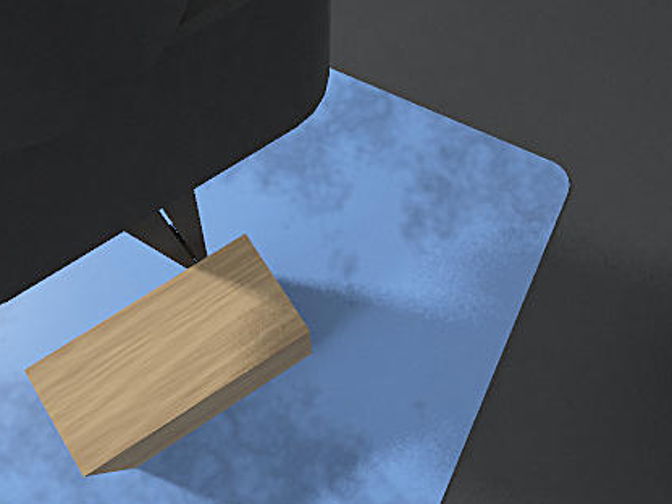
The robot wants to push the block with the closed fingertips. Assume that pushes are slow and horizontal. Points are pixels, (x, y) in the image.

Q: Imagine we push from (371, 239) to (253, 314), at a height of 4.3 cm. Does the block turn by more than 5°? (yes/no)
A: no
